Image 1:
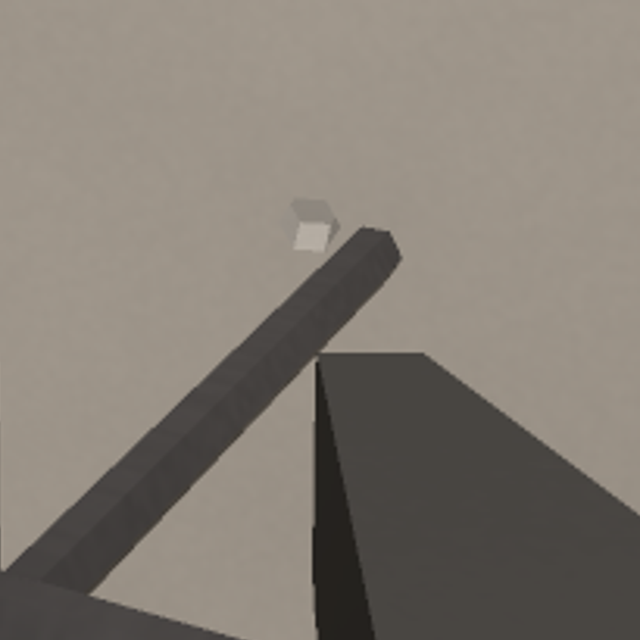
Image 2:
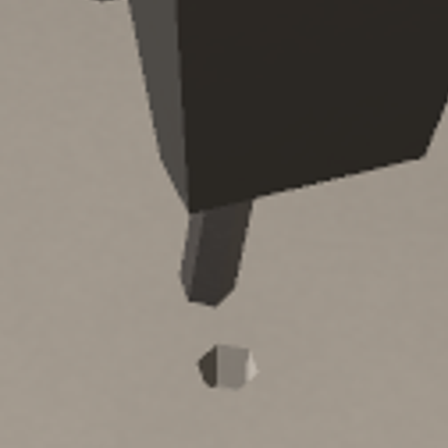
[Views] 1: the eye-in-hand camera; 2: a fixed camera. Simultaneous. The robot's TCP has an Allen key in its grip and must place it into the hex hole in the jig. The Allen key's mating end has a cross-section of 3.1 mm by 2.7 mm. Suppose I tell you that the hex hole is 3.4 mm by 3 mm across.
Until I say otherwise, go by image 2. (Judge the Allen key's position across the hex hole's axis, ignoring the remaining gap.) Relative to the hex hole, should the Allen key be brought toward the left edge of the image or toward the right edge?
It should be brought toward the right edge.
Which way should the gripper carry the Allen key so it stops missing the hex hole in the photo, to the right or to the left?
It should carry it to the right.
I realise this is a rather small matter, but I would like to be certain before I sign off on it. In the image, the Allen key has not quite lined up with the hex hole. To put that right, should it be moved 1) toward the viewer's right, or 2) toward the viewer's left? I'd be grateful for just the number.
1
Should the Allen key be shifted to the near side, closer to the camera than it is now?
Yes
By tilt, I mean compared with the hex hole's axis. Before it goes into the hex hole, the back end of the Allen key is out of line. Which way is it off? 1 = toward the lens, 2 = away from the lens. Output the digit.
1
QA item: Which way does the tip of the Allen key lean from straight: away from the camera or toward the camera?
The tip leans 16° away from the camera.
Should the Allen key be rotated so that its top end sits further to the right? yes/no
no
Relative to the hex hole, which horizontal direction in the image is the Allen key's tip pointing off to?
Left
